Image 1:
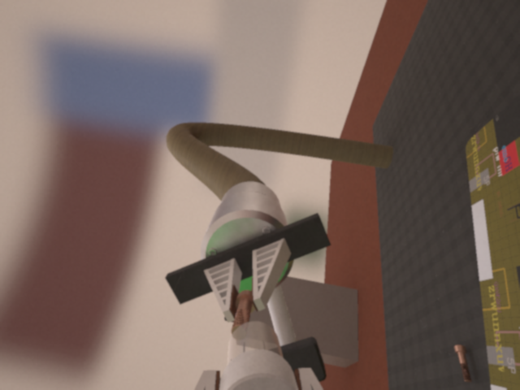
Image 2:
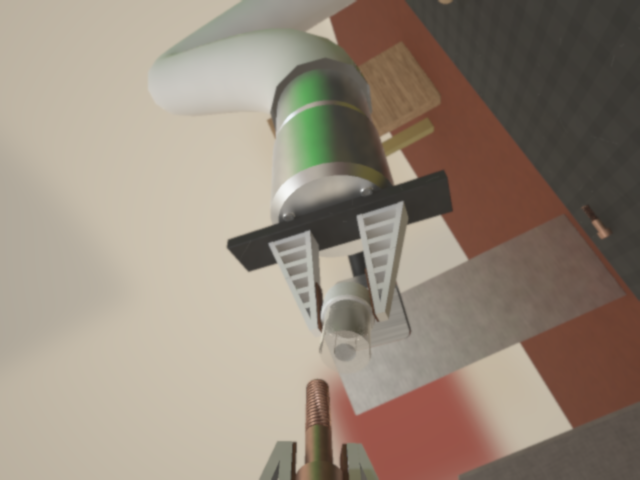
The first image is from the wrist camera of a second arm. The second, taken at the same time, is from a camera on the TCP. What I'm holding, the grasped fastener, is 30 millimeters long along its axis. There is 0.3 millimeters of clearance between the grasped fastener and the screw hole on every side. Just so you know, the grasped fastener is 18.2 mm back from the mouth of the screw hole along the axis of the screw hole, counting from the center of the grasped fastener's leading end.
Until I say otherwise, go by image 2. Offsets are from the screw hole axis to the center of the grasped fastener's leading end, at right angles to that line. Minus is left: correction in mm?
6.3 mm
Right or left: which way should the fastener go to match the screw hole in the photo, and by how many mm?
Right, 6.3 mm
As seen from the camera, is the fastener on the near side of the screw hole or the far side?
near
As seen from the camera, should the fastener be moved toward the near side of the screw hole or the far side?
far
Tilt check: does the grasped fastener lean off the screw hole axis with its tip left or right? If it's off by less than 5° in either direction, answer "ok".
Left
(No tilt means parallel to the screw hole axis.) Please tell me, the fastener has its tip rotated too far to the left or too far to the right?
Too far to the left.
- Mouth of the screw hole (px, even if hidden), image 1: [254, 346]
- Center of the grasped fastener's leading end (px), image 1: [238, 332]
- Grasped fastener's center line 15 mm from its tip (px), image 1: [243, 313]
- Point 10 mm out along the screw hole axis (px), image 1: [252, 330]
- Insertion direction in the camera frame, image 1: [0.07, 0.04, -1.00]
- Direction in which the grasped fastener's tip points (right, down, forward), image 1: [-0.06, 0.08, -1.00]
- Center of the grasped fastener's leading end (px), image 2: [317, 387]
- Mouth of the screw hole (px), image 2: [344, 352]
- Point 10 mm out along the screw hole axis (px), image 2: [342, 376]
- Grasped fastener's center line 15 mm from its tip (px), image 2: [318, 438]
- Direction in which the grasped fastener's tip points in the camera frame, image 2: [-0.02, -0.36, 0.93]
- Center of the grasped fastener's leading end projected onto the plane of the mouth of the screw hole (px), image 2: [325, 342]
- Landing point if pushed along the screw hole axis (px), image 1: [238, 362]
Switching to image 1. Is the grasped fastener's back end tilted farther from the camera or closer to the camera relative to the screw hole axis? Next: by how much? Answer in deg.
2° closer
